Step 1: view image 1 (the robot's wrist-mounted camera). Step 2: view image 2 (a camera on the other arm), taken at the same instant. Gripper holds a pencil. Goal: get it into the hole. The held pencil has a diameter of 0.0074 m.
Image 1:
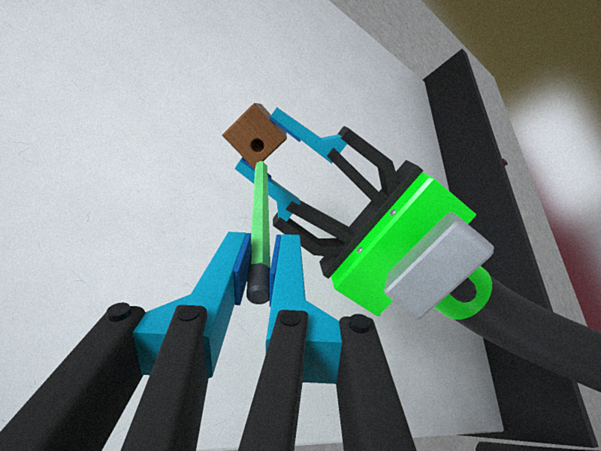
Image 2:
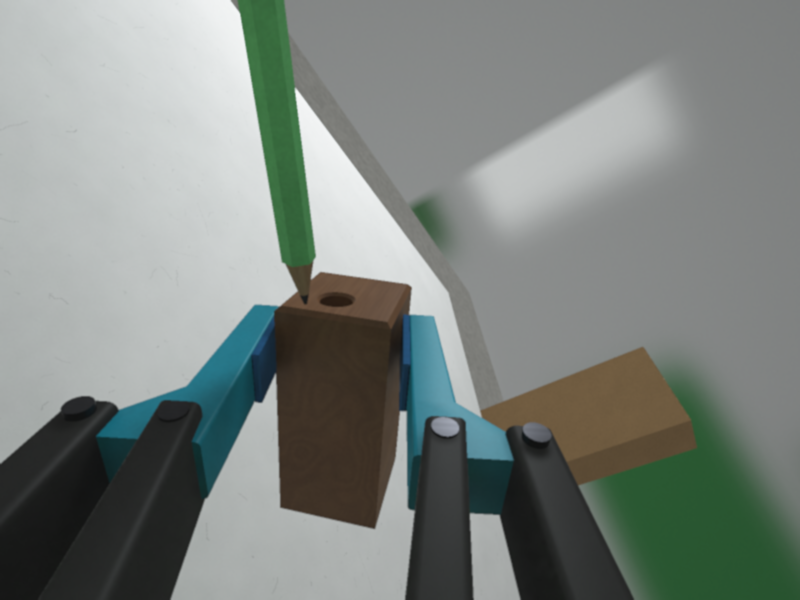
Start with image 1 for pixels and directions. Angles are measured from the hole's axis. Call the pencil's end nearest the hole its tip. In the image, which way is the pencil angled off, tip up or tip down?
Tip up

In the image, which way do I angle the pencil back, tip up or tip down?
Tip down

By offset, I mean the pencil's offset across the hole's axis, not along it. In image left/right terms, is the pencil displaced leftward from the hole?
No

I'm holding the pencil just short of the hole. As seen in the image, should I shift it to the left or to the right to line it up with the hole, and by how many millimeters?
To the left, 2.1 mm

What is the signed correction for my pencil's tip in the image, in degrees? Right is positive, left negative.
3°

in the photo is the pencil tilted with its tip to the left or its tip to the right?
left

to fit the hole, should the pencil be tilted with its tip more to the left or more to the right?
right

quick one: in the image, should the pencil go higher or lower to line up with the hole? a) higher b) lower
a

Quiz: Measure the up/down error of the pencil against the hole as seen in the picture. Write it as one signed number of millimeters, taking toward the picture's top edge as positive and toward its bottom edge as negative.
-9.2 mm
